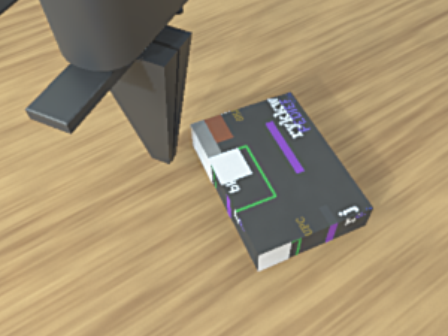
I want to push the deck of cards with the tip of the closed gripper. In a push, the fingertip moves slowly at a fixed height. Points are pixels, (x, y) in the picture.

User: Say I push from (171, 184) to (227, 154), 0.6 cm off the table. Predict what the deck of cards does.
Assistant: It slides, and turns clockwise by about 20° (seen from above).
